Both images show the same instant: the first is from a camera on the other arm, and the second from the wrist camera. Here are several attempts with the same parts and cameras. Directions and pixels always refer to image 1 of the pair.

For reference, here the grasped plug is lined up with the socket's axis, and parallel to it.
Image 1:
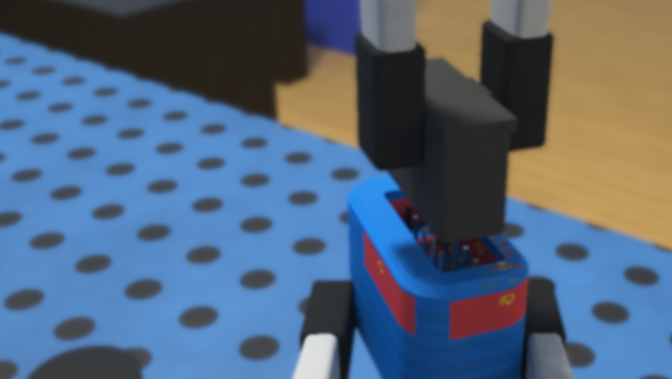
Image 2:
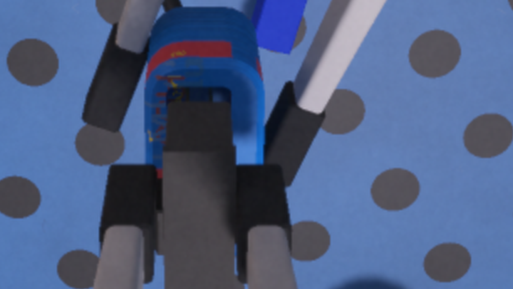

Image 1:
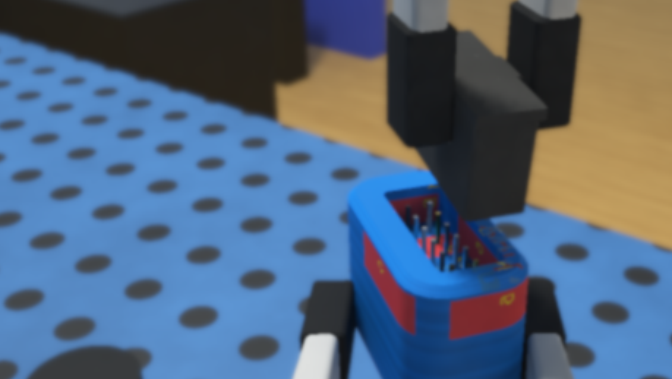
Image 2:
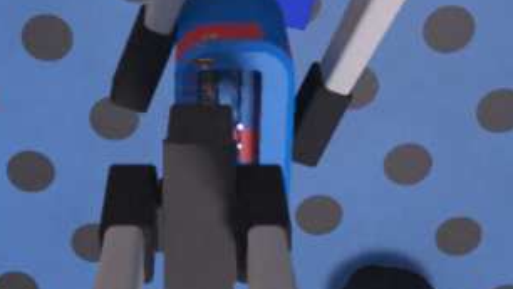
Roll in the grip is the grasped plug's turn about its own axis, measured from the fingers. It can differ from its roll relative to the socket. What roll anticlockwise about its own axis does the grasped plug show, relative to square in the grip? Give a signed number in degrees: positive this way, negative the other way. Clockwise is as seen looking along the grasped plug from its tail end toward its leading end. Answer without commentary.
0
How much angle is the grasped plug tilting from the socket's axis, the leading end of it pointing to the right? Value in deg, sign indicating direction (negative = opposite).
-4
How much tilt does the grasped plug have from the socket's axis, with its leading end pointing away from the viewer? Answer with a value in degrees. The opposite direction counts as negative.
6
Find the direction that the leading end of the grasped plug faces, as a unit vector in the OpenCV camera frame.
[-0.07, 0.84, 0.53]

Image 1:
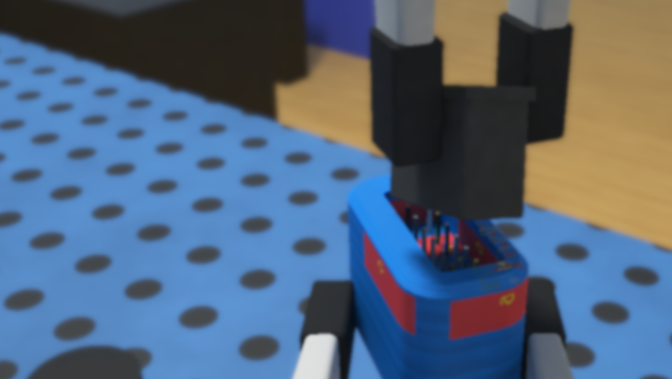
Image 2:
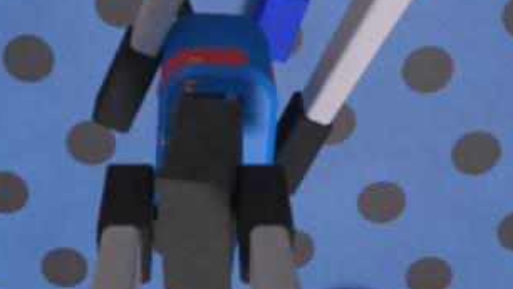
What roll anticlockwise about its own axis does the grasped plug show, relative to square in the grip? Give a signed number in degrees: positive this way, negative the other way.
2
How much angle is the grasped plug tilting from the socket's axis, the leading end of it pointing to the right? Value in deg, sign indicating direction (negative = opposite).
-1
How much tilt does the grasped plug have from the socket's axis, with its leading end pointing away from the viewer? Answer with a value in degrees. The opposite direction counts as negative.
-21
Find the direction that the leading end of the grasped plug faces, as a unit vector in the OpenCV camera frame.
[-0.03, 0.99, 0.10]

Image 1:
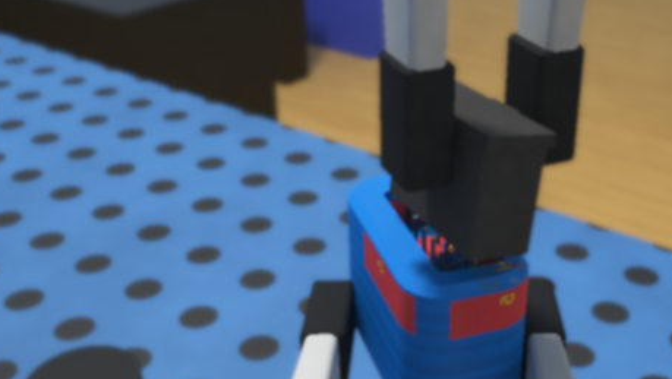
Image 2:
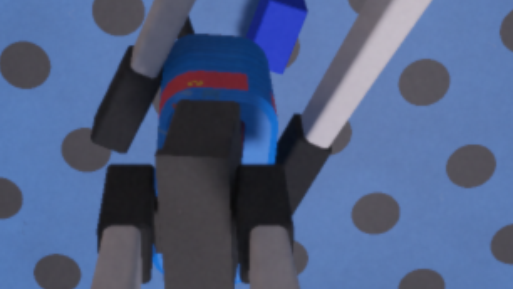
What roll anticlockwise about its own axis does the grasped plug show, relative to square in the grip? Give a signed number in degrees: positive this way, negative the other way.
3
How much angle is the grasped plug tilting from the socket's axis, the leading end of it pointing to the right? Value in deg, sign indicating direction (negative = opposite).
-6
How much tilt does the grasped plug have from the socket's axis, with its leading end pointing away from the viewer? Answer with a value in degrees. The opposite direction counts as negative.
-7
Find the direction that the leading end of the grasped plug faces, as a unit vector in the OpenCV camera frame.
[-0.12, 0.93, 0.34]
